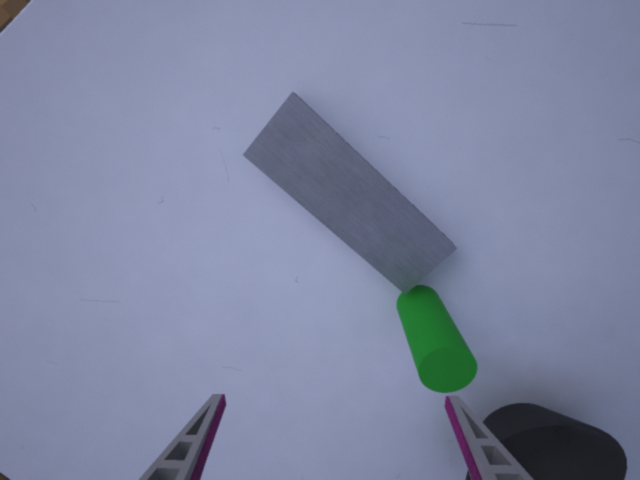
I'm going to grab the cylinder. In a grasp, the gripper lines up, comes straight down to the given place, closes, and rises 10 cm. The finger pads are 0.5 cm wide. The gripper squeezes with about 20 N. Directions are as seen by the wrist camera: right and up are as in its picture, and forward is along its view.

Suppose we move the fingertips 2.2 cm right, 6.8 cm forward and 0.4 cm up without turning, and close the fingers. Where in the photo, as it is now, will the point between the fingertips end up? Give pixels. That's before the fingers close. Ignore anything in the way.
[366, 338]

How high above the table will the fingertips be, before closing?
4.2 cm

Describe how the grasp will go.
A finger hits the cylinder on the way in.

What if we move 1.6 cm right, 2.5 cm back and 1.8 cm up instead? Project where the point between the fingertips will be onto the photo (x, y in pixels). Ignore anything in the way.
[390, 379]

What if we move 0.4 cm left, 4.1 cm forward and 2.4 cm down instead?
[323, 409]

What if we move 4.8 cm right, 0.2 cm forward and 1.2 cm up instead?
[456, 367]

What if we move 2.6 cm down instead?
[332, 467]

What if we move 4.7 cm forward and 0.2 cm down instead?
[330, 361]

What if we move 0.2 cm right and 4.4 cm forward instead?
[335, 360]

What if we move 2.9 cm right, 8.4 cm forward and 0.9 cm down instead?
[375, 351]

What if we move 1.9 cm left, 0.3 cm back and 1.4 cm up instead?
[283, 366]
